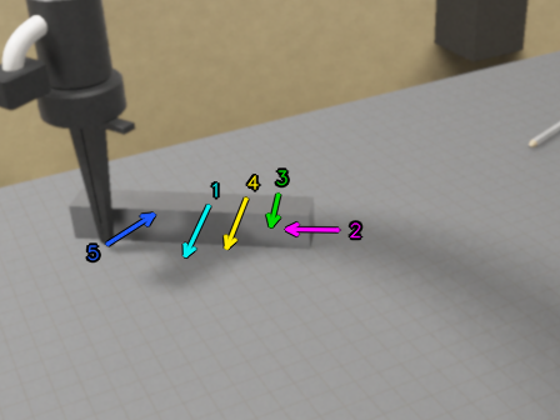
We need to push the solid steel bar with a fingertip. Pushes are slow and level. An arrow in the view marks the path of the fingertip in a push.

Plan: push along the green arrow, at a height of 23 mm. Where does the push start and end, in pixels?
From (278, 194) to (271, 225)

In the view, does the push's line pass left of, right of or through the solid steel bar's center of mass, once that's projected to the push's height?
Right of it

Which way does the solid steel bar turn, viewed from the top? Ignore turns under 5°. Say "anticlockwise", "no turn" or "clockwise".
clockwise
